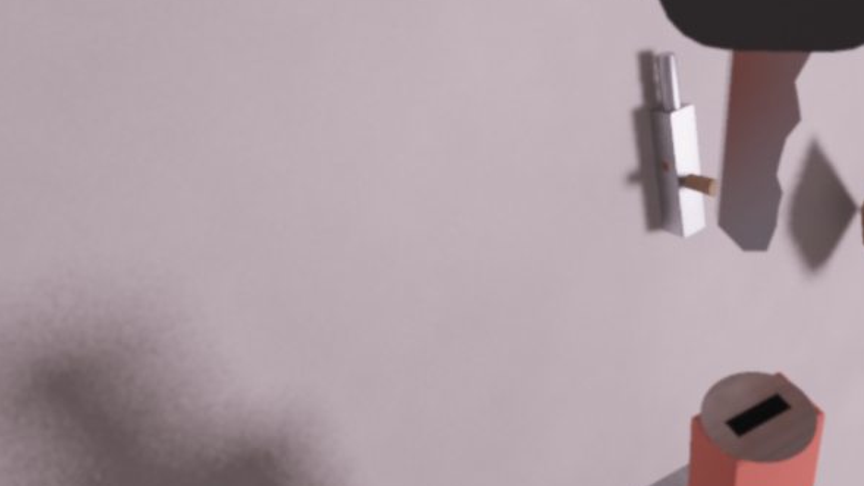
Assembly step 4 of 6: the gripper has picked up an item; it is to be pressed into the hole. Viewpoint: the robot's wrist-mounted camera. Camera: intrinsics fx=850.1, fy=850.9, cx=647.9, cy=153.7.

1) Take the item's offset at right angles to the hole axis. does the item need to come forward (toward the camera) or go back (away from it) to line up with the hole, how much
back, 2.4 mm
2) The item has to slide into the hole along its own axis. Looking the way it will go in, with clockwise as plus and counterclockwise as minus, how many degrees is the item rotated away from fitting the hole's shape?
+31°
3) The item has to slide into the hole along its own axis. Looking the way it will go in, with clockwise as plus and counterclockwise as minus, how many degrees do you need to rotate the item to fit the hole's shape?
-31°
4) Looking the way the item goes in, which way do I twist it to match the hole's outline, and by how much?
Counterclockwise, 31°
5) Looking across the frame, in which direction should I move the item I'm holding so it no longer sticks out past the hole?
To the right.
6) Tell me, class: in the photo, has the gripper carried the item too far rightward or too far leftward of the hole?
It has carried it too far leftward.
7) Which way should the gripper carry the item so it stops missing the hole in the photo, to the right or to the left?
It should carry it to the right.
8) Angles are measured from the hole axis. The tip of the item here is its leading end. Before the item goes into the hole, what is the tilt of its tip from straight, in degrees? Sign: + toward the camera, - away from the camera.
+5°
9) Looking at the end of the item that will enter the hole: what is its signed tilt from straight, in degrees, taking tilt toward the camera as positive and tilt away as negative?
5°
